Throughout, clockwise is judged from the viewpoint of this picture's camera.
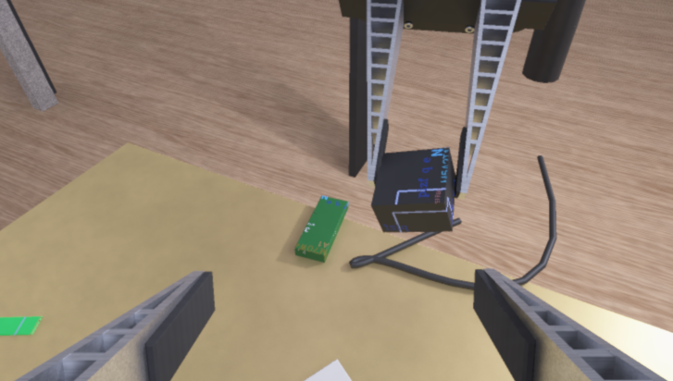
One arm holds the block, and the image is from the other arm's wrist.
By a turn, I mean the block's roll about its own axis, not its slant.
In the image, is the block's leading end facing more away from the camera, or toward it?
Toward
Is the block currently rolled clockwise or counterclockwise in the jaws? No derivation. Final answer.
Counterclockwise
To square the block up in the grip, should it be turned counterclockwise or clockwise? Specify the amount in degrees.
Clockwise, 16.4 degrees
